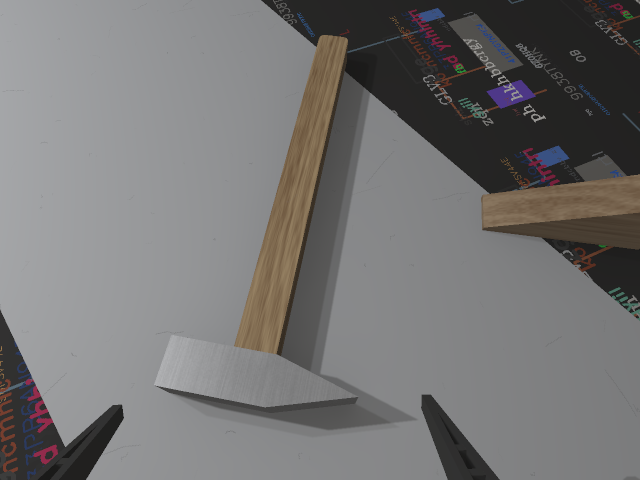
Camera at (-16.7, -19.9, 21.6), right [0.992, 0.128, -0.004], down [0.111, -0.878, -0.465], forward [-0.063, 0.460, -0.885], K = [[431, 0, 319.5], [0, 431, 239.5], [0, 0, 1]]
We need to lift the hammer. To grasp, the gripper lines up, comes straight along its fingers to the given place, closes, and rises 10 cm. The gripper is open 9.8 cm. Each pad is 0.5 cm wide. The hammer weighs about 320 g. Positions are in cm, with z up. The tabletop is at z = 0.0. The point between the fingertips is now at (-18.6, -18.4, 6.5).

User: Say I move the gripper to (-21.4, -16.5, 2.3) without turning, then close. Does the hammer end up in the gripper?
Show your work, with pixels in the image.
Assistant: Open fingertips: (114, 367) and (337, 360)
Their height above the table: 2.3 cm
Way in: clear.
The fingers overlap it by 0.2 cm from their tips.
They meet a corner or a slope.
That's too steep for friction to hold.
Answer: No.
